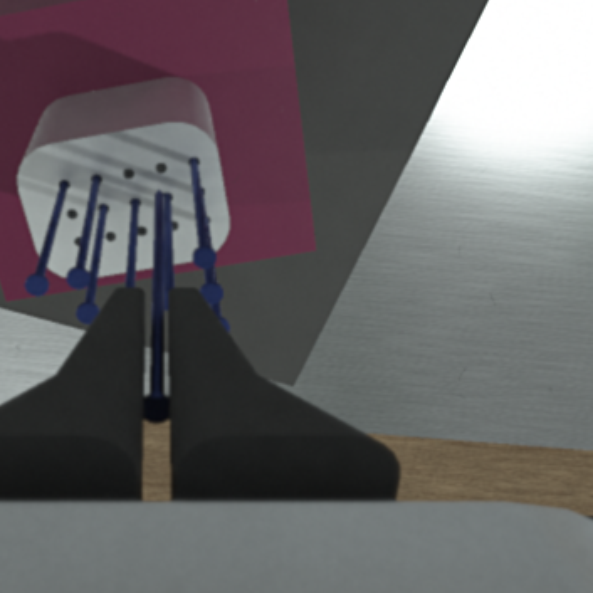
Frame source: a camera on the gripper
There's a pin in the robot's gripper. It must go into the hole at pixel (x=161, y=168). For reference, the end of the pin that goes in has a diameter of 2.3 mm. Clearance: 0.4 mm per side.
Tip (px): x=159, y=189
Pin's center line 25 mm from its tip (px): x=158, y=240
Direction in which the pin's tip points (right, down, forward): [0.01, -0.42, 0.91]
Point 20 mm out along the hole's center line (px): x=161, y=201
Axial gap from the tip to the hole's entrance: 20.8 mm
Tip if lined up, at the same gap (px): x=161, y=202
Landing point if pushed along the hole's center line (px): x=159, y=156

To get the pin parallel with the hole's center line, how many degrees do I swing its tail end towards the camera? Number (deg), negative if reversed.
0

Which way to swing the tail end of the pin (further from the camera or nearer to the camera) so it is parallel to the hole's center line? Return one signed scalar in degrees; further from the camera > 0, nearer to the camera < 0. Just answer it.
0

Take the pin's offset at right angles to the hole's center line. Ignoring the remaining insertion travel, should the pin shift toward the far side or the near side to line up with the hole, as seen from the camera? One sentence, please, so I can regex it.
It should shift toward the far side.

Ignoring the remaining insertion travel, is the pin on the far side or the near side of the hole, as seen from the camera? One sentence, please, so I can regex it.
It is on the near side.
